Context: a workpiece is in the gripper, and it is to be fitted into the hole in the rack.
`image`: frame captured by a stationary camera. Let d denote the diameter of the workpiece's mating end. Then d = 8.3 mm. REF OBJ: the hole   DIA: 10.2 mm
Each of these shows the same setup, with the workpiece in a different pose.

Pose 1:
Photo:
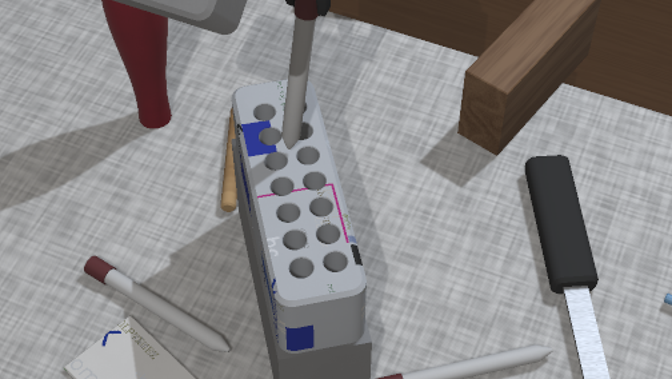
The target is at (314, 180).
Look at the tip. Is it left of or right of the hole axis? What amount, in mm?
left, 10.5 mm

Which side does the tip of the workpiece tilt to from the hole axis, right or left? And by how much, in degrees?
left, 7 degrees

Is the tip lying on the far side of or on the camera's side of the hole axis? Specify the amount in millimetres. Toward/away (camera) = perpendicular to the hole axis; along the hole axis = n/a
far side, 16.2 mm

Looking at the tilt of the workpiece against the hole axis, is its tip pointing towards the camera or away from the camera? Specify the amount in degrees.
towards, 7 degrees

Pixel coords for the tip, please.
(289, 147)

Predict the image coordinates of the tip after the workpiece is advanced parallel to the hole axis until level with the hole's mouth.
(289, 152)

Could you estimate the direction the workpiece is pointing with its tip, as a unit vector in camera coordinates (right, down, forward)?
[-0.13, 0.70, 0.70]

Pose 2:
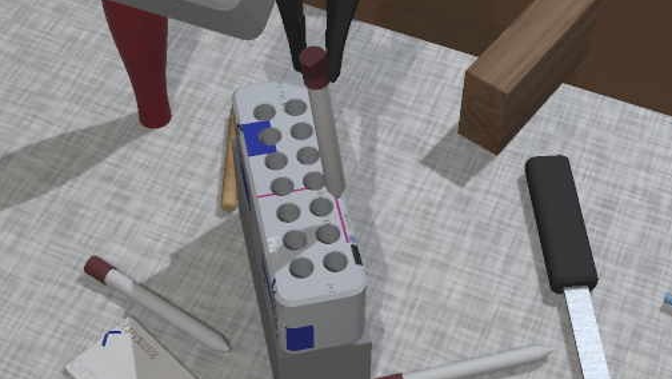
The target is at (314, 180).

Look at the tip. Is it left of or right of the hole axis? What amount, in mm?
right, 10.0 mm

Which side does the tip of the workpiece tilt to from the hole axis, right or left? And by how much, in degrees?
right, 6 degrees

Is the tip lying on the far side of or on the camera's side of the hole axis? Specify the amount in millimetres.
camera's side, 17.8 mm

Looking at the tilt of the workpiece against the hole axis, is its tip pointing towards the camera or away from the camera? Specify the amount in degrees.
away, 1 degree

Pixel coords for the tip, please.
(337, 196)

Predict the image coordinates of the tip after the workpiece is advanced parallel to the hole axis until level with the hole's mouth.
(337, 213)

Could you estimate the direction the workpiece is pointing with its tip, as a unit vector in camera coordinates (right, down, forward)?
[0.08, 0.59, 0.80]

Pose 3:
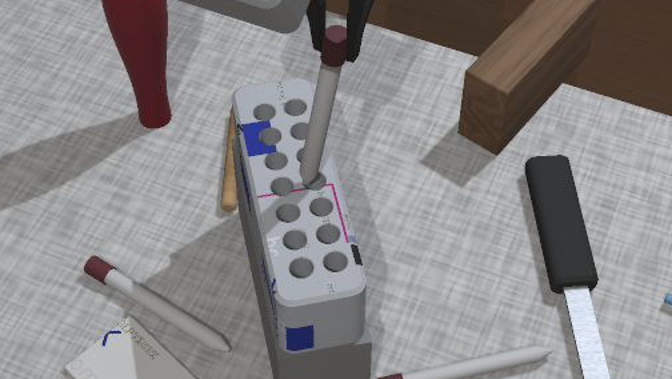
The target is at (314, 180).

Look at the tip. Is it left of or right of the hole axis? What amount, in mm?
left, 3.6 mm

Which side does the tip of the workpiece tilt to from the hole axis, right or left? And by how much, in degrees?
left, 9 degrees

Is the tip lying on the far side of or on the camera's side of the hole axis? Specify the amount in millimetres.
camera's side, 1.6 mm

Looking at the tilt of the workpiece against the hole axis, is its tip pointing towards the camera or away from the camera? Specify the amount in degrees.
towards, 3 degrees

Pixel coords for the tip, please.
(306, 183)

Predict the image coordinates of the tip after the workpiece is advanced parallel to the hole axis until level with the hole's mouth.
(306, 183)

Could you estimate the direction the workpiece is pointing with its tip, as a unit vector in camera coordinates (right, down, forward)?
[-0.17, 0.65, 0.74]

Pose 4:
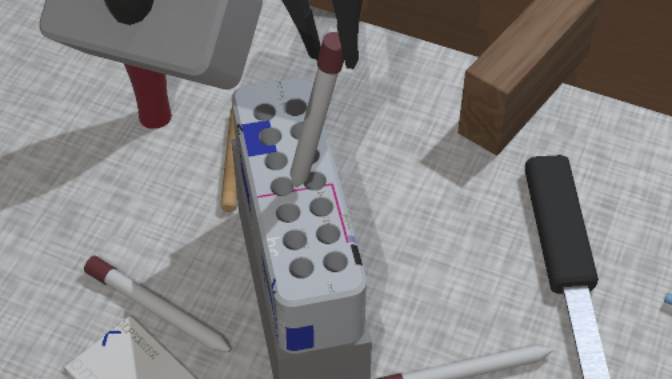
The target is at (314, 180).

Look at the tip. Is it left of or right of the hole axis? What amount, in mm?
left, 7.8 mm

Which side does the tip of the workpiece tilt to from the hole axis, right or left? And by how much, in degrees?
left, 11 degrees

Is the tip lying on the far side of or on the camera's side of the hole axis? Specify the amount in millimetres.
camera's side, 3.9 mm

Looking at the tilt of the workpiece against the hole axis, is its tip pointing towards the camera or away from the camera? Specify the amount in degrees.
towards, 2 degrees

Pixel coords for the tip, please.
(296, 185)

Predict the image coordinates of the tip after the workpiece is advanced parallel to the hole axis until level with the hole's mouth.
(296, 188)

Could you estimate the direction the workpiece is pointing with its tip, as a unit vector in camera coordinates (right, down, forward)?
[-0.21, 0.62, 0.75]

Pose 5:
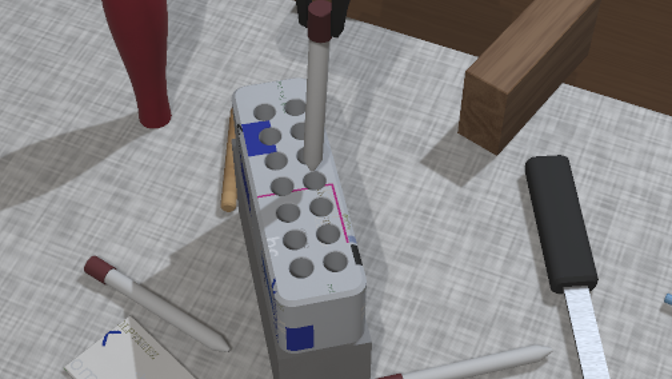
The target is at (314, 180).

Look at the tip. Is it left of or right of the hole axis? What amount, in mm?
left, 0.8 mm

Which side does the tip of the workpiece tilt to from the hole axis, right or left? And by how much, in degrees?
left, 3 degrees

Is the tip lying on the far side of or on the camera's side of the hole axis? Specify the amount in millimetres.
camera's side, 1.3 mm

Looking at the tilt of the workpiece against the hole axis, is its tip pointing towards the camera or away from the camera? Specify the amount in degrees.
towards, 6 degrees

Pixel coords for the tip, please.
(312, 170)

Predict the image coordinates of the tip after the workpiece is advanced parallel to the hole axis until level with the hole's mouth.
(312, 182)

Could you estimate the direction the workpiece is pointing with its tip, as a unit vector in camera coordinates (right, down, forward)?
[-0.07, 0.69, 0.72]

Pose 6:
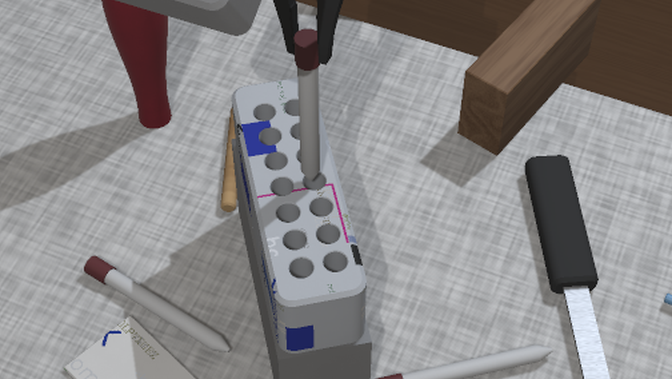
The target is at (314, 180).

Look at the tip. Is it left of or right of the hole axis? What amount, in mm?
left, 1.6 mm

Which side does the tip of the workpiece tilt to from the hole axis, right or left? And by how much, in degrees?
0 degrees

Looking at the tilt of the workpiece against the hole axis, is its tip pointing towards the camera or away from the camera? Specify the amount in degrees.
0 degrees

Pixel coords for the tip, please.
(310, 179)

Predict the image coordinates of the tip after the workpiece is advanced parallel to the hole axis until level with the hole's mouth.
(310, 180)

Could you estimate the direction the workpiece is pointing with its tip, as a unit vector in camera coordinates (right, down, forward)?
[-0.02, 0.61, 0.80]

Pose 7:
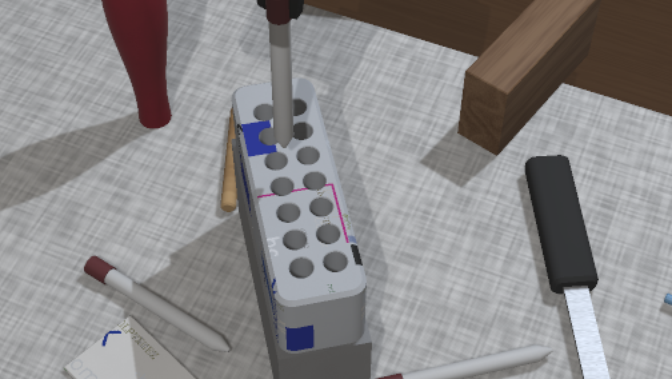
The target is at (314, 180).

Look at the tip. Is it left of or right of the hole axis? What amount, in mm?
left, 12.4 mm

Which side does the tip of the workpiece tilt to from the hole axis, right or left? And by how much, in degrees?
left, 1 degree

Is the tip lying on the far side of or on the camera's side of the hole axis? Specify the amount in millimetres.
far side, 5.2 mm

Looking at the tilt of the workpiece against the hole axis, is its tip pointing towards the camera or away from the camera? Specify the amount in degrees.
towards, 2 degrees

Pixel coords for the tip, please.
(284, 146)

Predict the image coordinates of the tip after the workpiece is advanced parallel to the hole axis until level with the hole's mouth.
(285, 172)

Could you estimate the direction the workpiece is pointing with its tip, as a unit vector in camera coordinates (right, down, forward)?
[-0.03, 0.64, 0.77]

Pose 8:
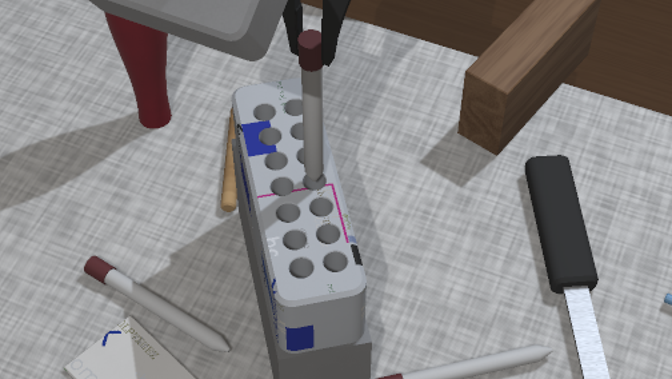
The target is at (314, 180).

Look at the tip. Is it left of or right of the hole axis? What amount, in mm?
0.0 mm

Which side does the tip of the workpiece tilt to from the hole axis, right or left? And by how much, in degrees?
0 degrees

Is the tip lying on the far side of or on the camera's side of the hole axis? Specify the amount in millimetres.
0.0 mm

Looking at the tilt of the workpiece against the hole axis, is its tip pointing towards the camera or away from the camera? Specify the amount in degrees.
0 degrees

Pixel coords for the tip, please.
(314, 179)

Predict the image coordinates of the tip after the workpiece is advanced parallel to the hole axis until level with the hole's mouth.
(314, 180)

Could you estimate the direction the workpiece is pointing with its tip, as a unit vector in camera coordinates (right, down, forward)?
[-0.02, 0.60, 0.80]
